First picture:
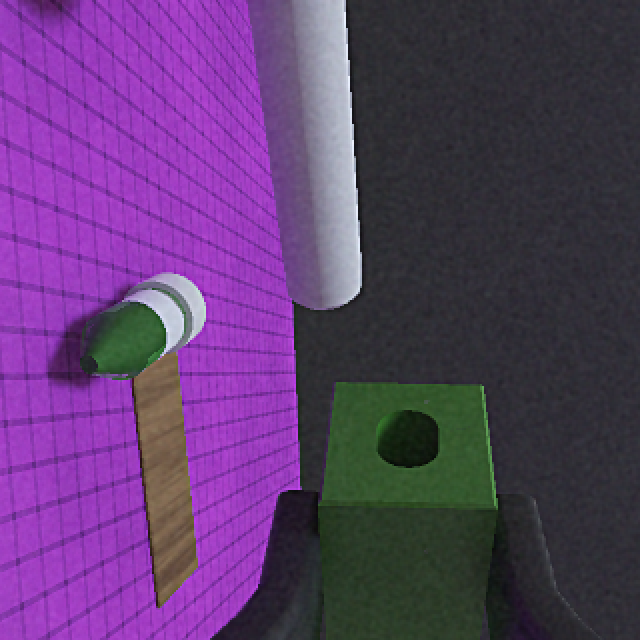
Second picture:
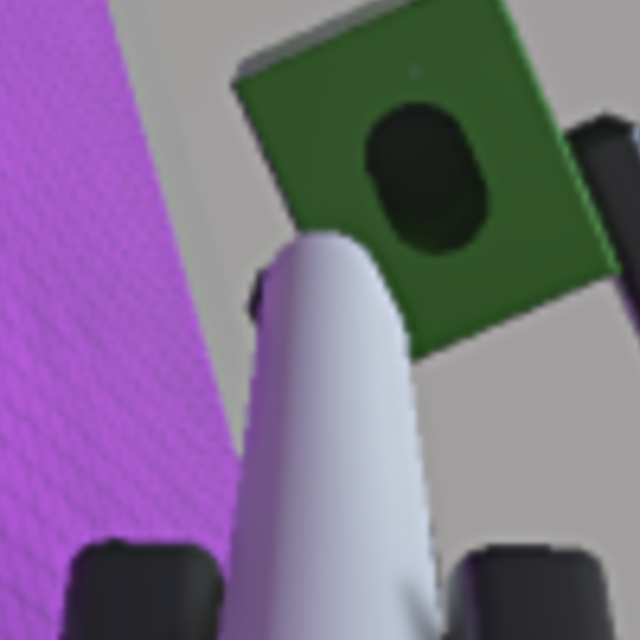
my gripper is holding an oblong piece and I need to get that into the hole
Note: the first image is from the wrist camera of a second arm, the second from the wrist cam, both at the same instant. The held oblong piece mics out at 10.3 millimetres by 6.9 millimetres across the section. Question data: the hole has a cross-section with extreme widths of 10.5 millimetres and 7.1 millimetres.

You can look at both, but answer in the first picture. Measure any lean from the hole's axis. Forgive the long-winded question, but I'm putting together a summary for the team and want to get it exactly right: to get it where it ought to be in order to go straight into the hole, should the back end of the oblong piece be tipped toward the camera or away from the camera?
Away

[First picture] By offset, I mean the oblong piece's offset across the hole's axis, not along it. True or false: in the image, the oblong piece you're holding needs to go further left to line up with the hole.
False

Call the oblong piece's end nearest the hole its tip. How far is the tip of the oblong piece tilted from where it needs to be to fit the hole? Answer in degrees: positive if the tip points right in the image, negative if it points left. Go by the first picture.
+2.5°

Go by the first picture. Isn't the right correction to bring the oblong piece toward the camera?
No
